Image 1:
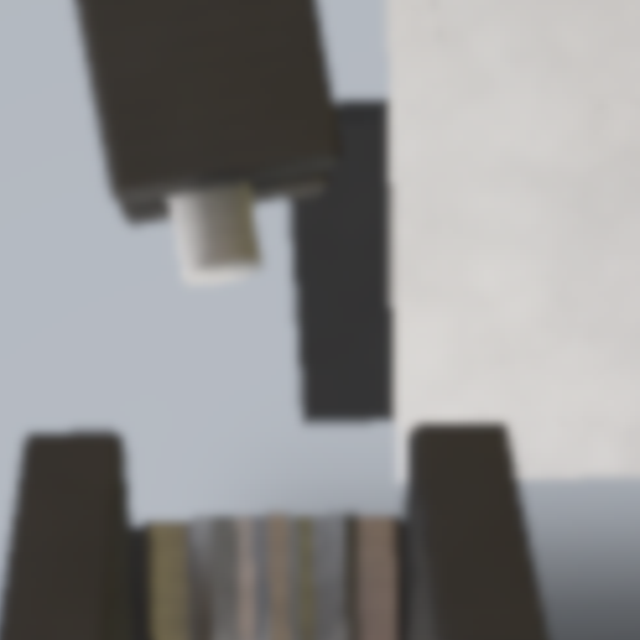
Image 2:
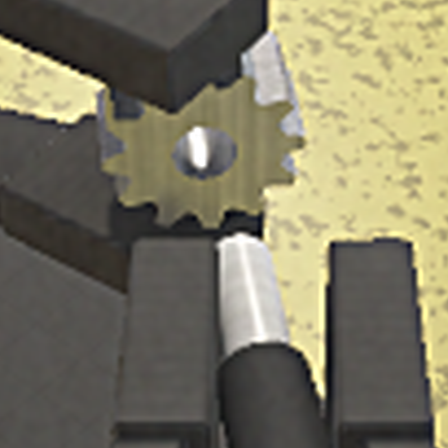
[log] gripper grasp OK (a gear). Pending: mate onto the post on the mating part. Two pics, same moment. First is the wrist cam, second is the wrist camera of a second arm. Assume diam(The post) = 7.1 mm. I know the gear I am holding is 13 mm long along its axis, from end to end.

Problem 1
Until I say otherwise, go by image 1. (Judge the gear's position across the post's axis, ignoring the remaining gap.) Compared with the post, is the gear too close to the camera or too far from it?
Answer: Too close
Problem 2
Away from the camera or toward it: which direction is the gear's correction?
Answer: Away from the camera.
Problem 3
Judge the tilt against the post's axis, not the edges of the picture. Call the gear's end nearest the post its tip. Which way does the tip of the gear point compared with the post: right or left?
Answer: Right
